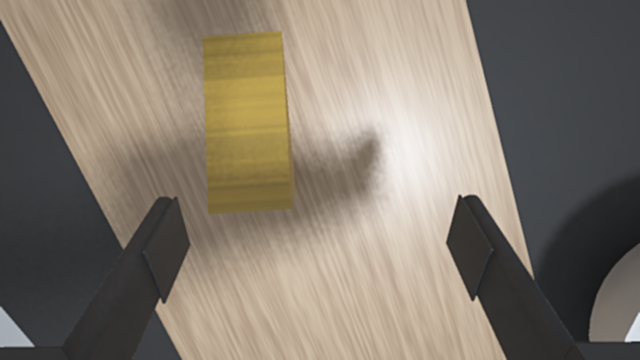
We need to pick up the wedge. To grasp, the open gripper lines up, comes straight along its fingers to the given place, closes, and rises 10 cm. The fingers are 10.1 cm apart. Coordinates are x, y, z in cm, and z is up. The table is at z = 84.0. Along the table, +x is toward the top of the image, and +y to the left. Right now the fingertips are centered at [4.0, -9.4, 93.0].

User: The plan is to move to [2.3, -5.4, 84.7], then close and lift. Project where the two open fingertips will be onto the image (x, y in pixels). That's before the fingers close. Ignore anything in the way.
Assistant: [171, 202] and [334, 201]

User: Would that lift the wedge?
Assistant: Yes.

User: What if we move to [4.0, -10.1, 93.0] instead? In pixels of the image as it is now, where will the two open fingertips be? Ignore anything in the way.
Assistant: [204, 221] and [471, 219]

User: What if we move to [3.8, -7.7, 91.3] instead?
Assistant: [160, 214] and [398, 212]
